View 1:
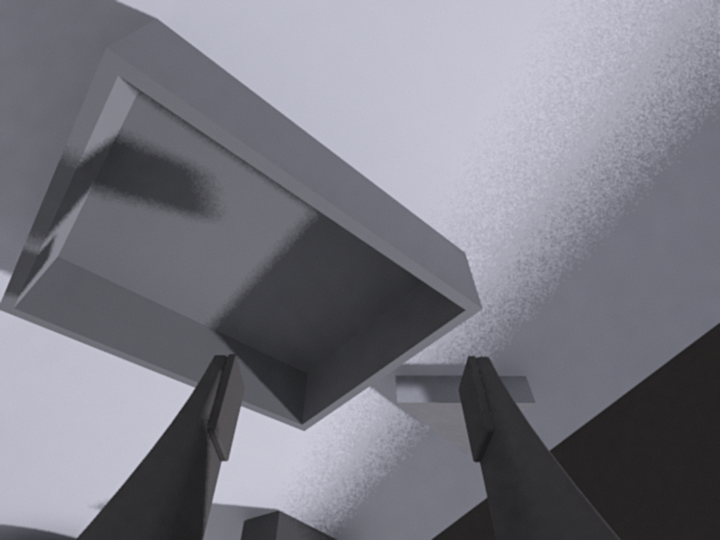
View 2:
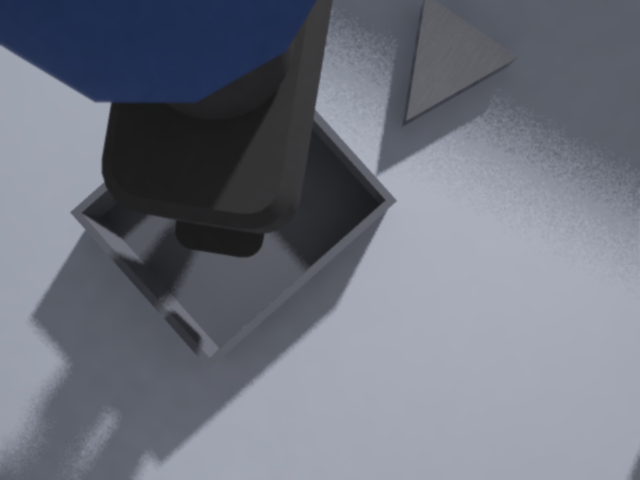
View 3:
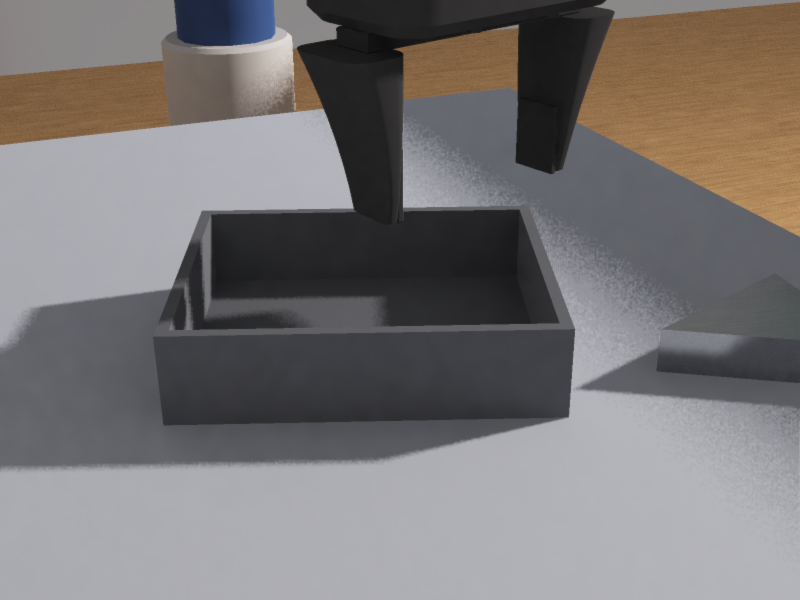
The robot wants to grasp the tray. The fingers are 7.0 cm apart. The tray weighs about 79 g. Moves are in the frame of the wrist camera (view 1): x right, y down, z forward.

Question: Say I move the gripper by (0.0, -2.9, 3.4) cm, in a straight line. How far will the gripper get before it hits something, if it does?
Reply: About 2.0 cm

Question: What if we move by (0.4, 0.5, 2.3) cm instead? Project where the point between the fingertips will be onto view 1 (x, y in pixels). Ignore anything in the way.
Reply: (365, 370)

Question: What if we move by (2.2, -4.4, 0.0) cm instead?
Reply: (423, 231)

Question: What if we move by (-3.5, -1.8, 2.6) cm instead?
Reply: (261, 308)
